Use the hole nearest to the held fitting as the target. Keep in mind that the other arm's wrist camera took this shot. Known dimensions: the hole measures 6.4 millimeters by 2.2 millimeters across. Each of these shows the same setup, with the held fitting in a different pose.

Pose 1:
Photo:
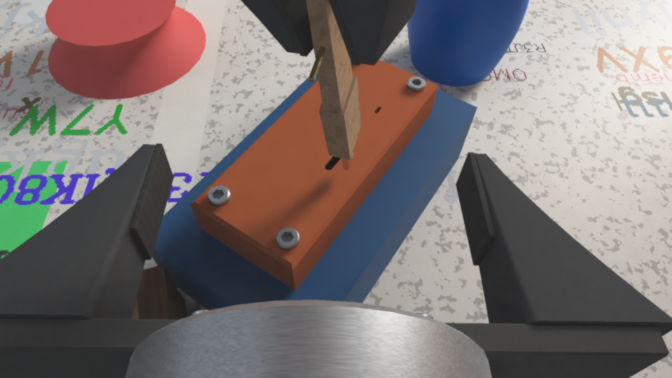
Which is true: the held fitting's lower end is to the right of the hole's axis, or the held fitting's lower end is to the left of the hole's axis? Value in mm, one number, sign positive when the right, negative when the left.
4.3

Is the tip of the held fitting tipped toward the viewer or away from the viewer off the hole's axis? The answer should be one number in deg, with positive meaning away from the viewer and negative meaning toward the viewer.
10

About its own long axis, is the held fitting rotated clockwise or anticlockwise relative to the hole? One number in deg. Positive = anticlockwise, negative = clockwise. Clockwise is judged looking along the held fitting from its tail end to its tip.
17
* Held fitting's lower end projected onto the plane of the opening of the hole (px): (347, 168)

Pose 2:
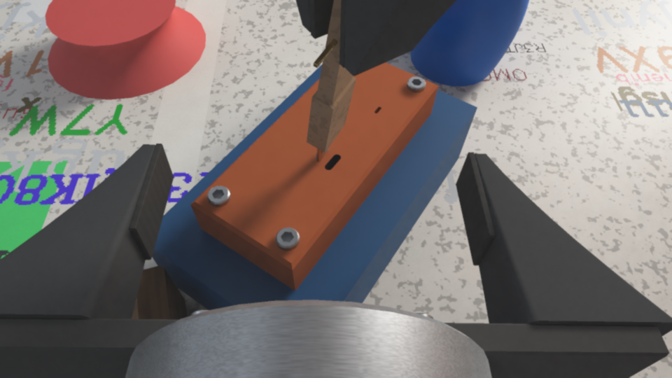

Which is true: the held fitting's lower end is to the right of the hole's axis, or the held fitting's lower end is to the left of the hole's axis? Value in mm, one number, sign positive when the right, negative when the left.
-3.1

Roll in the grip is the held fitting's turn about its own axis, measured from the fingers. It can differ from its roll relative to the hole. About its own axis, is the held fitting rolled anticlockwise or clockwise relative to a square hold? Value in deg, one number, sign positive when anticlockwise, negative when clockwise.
27

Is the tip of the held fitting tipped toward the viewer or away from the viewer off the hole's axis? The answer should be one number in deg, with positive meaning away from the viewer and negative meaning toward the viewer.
10

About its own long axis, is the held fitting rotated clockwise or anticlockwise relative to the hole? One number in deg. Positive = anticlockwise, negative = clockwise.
4
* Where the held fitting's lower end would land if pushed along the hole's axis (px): (322, 155)

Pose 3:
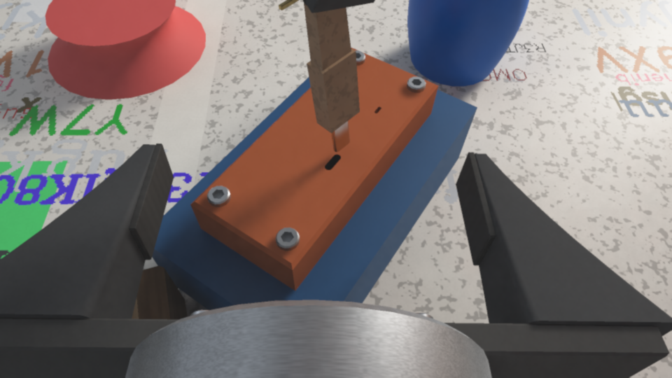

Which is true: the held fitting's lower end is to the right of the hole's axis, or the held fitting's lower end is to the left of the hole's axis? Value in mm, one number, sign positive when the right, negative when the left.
2.4

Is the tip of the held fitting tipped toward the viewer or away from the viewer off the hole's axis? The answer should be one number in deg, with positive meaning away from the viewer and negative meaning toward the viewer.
-1

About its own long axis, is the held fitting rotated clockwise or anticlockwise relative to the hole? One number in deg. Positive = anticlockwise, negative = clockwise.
-13
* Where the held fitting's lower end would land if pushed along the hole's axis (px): (341, 151)

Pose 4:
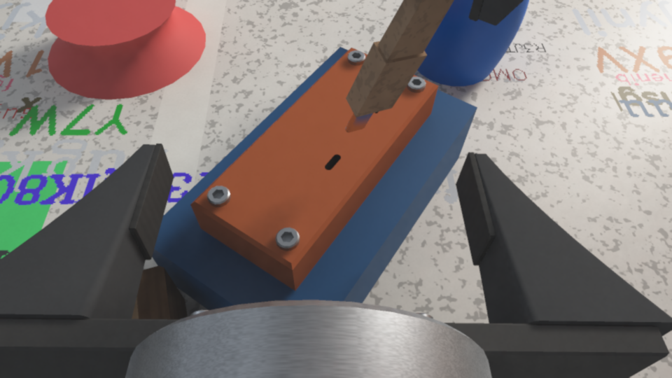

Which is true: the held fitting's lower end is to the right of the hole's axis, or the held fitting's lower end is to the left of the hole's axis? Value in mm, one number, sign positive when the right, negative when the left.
5.5

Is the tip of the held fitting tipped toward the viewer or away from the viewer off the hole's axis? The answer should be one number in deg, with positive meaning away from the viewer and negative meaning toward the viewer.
9

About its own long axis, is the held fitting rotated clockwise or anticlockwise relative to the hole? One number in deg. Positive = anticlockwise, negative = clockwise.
-29
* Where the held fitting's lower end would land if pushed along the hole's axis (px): (352, 158)

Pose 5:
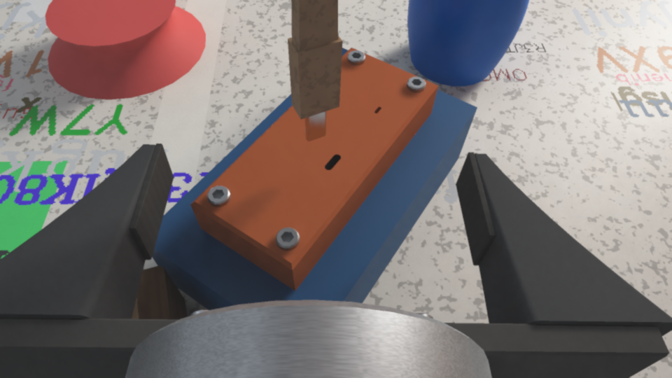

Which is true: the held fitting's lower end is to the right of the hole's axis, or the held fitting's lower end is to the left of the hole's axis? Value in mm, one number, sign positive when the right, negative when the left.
-4.6

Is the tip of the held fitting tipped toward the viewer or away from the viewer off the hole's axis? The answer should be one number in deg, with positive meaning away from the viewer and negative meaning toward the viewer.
-1

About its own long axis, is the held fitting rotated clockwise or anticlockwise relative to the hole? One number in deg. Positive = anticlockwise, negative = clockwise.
-30
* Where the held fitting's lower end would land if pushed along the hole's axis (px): (316, 158)

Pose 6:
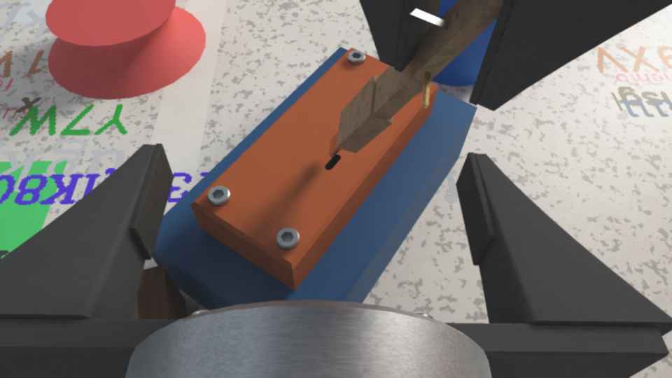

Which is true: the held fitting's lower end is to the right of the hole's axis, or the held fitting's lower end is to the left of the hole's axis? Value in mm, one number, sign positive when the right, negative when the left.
-0.2

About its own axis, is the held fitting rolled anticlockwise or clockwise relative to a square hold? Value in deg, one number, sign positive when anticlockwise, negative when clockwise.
29

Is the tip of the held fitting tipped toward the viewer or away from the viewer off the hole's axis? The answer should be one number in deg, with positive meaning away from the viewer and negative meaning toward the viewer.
17

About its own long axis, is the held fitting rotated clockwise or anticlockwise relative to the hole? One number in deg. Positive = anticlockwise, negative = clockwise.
30
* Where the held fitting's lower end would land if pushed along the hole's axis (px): (332, 154)

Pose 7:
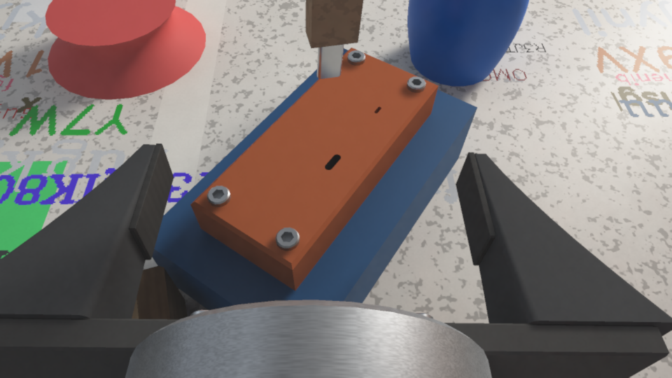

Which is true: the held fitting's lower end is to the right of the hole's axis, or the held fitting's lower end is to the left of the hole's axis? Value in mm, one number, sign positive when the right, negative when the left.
-1.3

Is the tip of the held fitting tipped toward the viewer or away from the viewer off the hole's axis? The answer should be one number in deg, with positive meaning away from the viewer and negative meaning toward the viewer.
3

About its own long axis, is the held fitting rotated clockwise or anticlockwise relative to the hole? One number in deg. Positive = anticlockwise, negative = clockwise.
-42
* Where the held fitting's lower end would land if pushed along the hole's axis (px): (328, 151)

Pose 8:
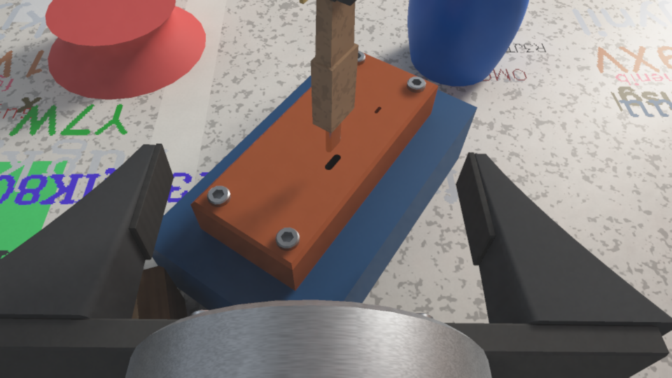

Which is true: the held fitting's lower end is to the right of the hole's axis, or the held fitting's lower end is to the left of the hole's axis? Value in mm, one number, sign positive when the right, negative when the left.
0.0

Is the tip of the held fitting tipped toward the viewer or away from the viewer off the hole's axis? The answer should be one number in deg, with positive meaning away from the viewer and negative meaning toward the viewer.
0

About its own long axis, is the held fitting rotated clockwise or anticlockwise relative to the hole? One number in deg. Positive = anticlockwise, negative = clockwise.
0
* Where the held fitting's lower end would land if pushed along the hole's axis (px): (332, 162)
